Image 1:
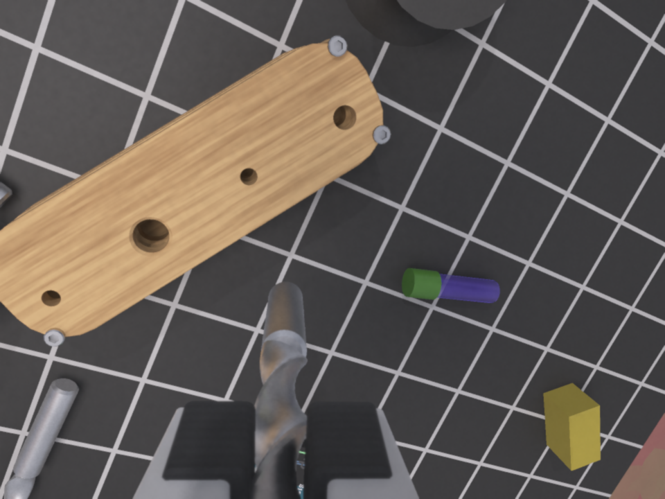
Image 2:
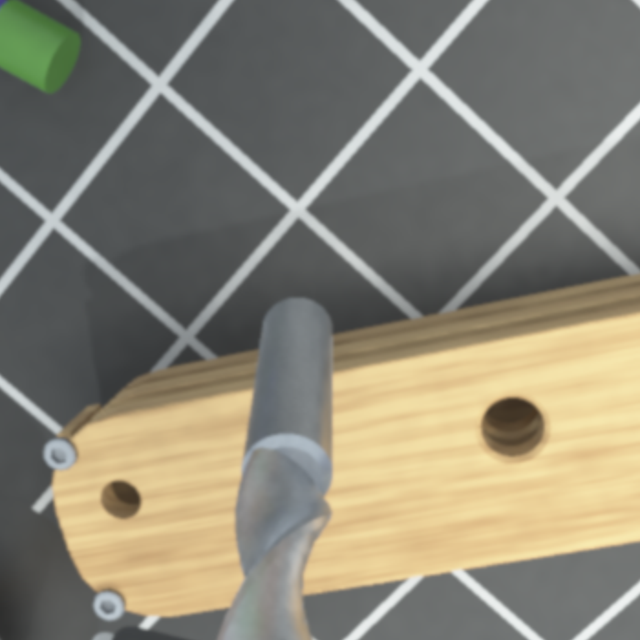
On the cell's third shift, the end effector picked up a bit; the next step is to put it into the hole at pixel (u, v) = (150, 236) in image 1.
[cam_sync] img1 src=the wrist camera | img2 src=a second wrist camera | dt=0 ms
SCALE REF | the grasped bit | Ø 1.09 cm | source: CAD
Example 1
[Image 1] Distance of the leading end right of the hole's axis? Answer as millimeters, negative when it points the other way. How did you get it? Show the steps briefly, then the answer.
Leading end at [285, 297], hole at [150, 236]
Gap along the axis ≈ 28.6 mm
Pushed straight in, it lands at [273, 266]
Its miss has a component of 118.6 px right
Scale that way ≈ 2.85 px/mm
Offset = 118.6 / 2.85 = 41.6 mm
Final answer: 41.6
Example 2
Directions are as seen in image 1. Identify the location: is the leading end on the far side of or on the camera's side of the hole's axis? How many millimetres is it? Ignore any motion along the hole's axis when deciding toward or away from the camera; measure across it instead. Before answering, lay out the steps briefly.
Image 1: leading end at [285, 297], hole at [150, 236]
Image 2: leading end at [297, 327], hole at [512, 428]
Let g be the gap along the axis, d the offset away from image 1's camera, and s the offset to the right in image 1
s ≈ 41.6 mm
In image 1 it looks 8.0 mm out along the axis: 0.3 g + 0.89 d - 0.35 s = 8.0
In image 2 it looks -20.2 mm out along the axis: 0.34 g - 0.85 d - 0.39 s = -20.2
Solving: g = 28.0 mm, d = 15.9 mm
Final answer: far side, 15.9 mm
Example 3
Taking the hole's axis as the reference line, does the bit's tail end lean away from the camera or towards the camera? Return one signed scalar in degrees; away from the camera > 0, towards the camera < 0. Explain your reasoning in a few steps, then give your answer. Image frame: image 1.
Leading end at [285, 297]
50 mm back along its center line: [283, 361]
If it were straight, that would be at [319, 381]
The difference has a component of 23.1 px towards the camera
At about 3.77 px/mm, that's 23.1 / 3.77 = 6.1 mm
Its tail end leans asin(6.1 / 50) = 7° that way, so its leading end points away from the camera
Final answer: -7
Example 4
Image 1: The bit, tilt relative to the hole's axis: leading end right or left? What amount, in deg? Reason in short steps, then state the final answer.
Leading end at [285, 297]
50 mm back along its center line: [283, 361]
If it were straight, that would be at [319, 381]
The difference has a component of 34.5 px left
At about 4.31 px/mm, that's 34.5 / 4.31 = 8.0 mm
Its tail end leans asin(8.0 / 50) = 9° that way, so its leading end points right
Final answer: right, 9 deg
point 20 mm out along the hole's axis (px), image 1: [145, 255]
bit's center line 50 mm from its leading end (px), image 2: [284, 501]
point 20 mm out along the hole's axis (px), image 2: [518, 468]
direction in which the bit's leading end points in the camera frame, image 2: [-0.03, -0.43, 0.90]
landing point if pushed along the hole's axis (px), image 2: [322, 289]
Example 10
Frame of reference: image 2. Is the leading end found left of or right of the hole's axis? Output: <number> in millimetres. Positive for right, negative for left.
-39.2
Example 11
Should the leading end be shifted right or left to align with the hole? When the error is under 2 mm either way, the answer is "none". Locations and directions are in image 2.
right
